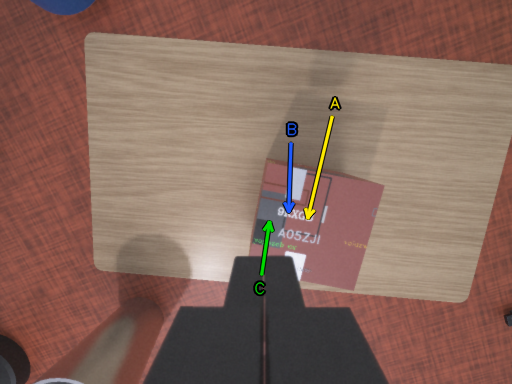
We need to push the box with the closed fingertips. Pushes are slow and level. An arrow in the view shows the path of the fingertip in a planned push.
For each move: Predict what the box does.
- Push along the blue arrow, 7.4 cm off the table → It slides, and turns counterclockwise by about 20° (seen from above).
